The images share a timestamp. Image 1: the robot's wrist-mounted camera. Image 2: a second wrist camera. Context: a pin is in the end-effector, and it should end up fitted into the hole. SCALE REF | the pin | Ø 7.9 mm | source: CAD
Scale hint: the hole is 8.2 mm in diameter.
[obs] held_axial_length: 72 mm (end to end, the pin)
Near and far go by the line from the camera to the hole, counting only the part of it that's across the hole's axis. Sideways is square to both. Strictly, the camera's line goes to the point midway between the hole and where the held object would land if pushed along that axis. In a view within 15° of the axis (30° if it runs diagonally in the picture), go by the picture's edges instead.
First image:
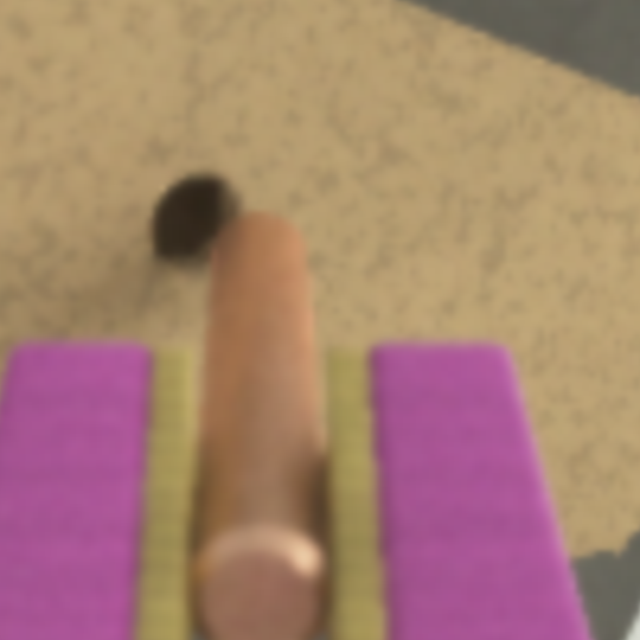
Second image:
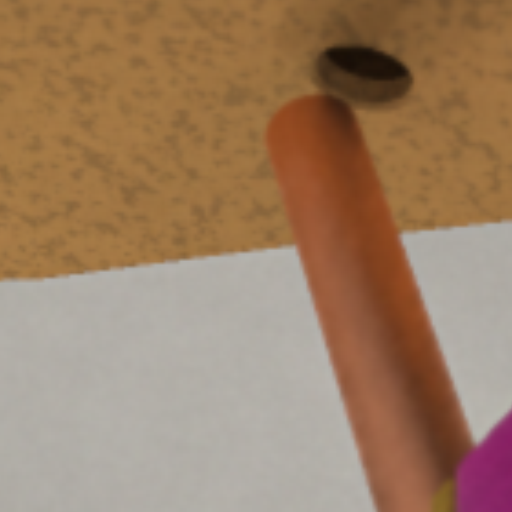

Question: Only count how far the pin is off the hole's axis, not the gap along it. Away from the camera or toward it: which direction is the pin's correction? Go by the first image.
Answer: Toward the camera.

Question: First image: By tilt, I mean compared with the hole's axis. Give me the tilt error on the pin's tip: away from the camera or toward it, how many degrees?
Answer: Away from the camera, 29.2°

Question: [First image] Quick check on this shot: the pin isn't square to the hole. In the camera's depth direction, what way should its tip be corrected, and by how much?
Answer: Toward the camera, 29.2°

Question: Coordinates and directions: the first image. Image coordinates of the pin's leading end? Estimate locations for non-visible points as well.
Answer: (259, 255)

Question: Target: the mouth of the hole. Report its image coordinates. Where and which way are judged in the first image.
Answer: (196, 224)

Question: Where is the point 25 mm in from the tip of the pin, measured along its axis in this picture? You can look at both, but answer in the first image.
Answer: (259, 343)

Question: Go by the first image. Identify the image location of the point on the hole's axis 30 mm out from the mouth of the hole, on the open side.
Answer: (399, 351)

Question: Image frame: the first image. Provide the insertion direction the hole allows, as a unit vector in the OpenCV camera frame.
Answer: [-0.51, -0.41, 0.75]

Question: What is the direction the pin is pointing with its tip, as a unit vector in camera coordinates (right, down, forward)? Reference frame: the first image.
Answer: [0.00, -0.37, 0.93]

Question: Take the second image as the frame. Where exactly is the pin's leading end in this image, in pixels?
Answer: (309, 126)

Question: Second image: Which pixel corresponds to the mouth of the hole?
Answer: (362, 79)

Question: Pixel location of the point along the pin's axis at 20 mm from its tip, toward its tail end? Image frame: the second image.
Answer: (359, 275)

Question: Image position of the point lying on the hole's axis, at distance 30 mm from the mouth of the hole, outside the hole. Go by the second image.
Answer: (281, 394)

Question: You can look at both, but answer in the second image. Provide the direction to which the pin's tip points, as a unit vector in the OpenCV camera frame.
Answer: [-0.25, -0.76, 0.60]

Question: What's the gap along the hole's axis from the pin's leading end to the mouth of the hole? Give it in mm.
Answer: 4.5 mm

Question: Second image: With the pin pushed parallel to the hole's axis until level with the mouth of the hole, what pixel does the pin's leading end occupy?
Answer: (321, 83)

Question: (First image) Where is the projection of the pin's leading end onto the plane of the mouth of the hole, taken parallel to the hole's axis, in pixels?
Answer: (232, 238)

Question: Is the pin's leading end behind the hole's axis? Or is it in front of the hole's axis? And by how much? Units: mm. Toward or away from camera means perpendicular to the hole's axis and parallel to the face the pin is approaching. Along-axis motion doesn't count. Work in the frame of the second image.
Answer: 2.2 mm behind
